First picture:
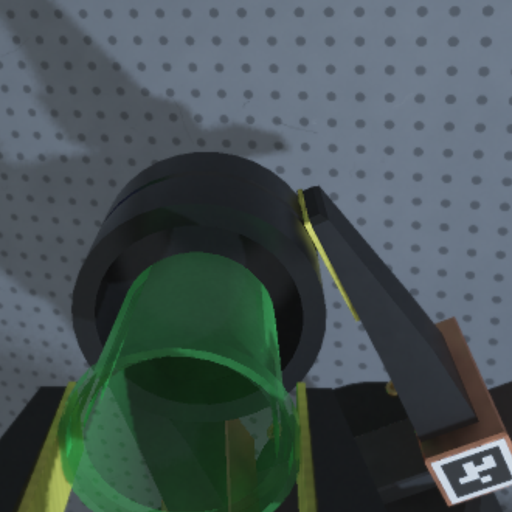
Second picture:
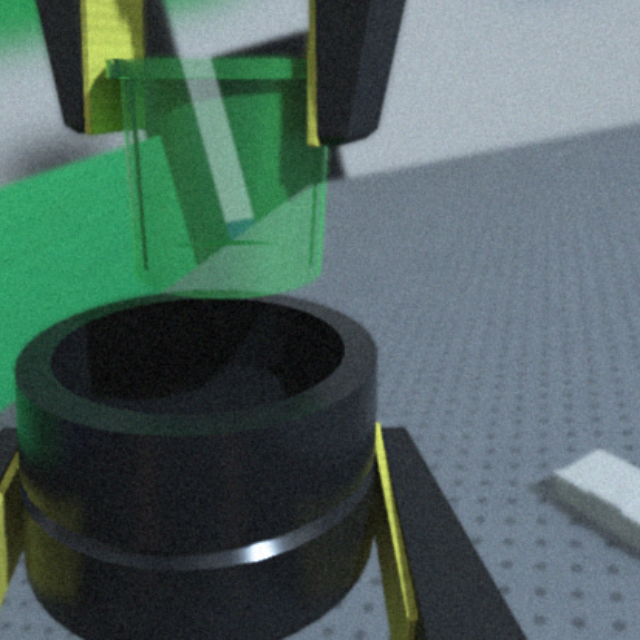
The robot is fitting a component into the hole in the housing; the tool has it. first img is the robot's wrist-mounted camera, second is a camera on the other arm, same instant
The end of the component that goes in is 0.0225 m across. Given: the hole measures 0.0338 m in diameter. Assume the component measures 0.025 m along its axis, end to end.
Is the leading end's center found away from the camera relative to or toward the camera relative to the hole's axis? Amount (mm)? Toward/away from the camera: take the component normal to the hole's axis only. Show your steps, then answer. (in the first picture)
The first picture: leading end at (198, 319), hole at (198, 319)
The second picture: leading end at (229, 268), hole at (201, 344)
Let g be the gap along the axis, d the offset away from the first picture's camera, and s the offset to the right in the first picture
s ≈ 0.0 mm
In the first picture it looks 0.0 mm out along the axis: 0.57 g + 0.82 d = 0.0
In the second picture it looks 8.9 mm out along the axis: 0.93 g - 0.29 d - 0.25 s = 8.9
Solving: g = 7.9 mm, d = -5.5 mm
Answer: toward, 5.5 mm
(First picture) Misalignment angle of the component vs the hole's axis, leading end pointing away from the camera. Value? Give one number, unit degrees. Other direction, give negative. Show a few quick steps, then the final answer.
If it were straight, the component would be seen about 35° from end-on
It's seen about 35° from end-on
Its back end leans 35 - 35 = 0°
Answer: 0
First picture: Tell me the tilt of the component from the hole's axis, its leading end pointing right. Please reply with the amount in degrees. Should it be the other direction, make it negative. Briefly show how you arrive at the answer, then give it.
Leading end at (198, 319)
20 mm back along its center line: (184, 417)
If it were straight, that would be at (184, 416)
The difference has a component of 0.4 px right
At about 8.29 px/mm, that's 0.4 / 8.29 = 0.0 mm
Its back end leans asin(0.0 / 20) = 0° that way
Answer: 0
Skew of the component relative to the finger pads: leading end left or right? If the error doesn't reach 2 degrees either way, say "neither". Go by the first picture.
neither
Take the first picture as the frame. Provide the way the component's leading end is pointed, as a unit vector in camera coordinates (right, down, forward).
[0.01, -0.33, 0.95]
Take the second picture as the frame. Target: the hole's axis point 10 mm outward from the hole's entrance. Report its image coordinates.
(199, 261)
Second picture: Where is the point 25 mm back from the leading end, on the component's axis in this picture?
(227, 63)
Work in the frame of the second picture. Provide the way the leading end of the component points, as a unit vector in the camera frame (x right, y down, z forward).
[0.00, 0.99, 0.14]
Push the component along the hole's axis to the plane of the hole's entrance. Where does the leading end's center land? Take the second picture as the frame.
(229, 329)
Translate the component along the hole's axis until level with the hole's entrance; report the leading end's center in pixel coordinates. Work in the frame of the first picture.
(203, 290)
